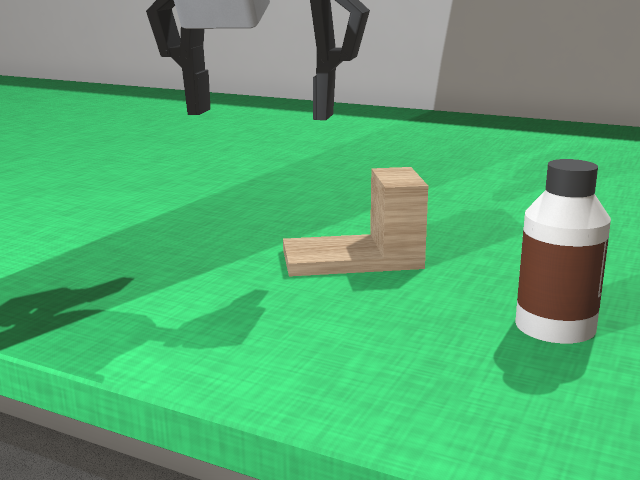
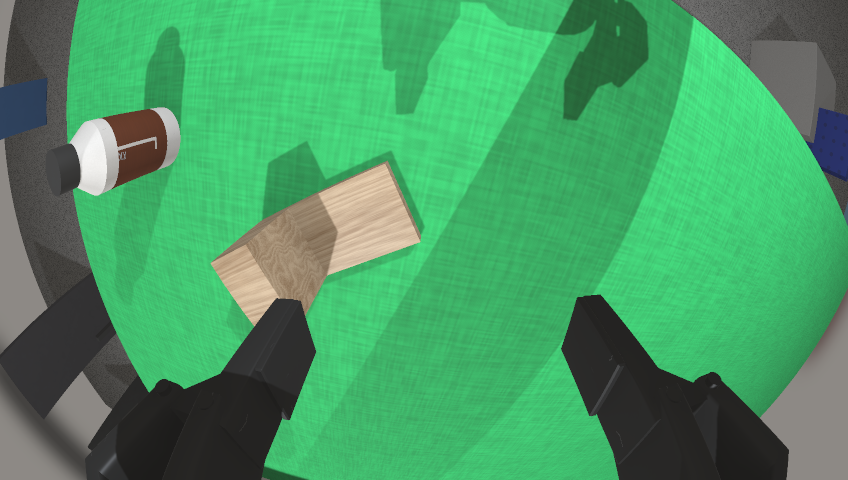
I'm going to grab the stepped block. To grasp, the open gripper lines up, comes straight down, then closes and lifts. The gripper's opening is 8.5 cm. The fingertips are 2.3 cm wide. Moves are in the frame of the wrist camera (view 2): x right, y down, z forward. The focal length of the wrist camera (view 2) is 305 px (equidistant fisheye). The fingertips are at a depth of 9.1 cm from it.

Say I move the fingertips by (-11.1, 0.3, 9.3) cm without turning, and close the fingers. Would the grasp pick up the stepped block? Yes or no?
Yes
